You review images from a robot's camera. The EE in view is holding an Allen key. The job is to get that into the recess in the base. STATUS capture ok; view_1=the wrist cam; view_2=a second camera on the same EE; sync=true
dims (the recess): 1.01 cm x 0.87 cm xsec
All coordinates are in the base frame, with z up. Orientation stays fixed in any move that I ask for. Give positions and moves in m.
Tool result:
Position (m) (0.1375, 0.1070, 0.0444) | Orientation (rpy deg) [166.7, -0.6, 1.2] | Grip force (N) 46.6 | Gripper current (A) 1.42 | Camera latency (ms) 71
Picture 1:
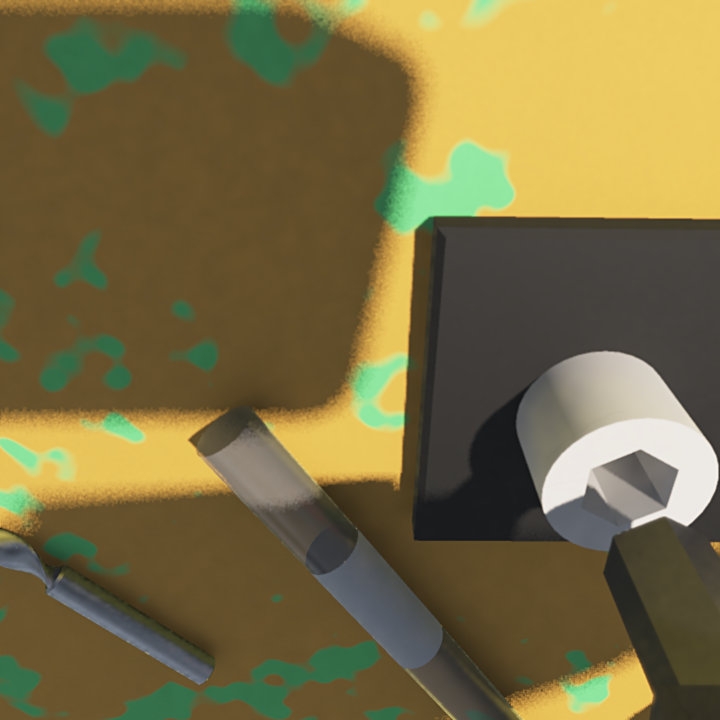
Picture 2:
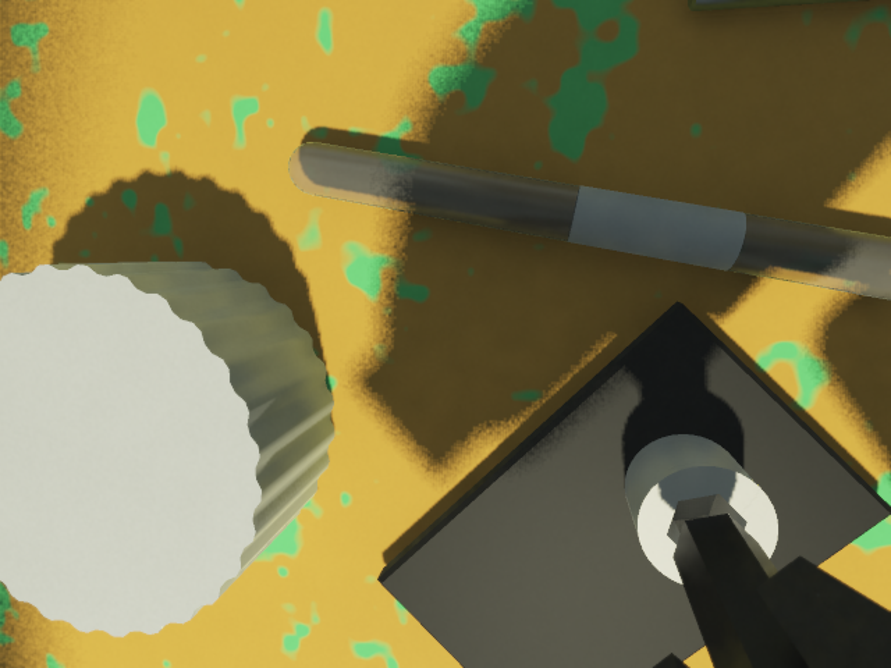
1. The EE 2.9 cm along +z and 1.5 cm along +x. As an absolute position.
(0.1525, 0.1070, 0.0734)
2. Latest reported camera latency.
71 ms
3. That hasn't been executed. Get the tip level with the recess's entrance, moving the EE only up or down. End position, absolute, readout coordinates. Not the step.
(0.1375, 0.1070, 0.0378)
